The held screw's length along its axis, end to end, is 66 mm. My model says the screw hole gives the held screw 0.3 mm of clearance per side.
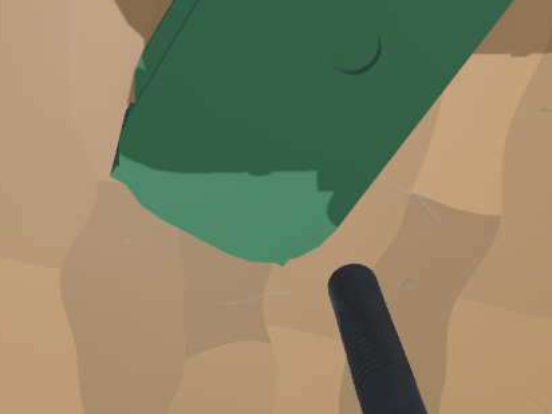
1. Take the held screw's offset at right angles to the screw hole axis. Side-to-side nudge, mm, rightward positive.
14.4 mm
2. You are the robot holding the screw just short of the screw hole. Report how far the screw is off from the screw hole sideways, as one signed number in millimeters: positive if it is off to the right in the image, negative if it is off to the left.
-14.4 mm
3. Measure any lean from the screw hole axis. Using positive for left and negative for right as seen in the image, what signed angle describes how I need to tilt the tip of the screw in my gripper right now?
-2°
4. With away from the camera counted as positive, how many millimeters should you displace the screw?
-38.1 mm
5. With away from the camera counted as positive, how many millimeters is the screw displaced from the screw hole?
38.1 mm
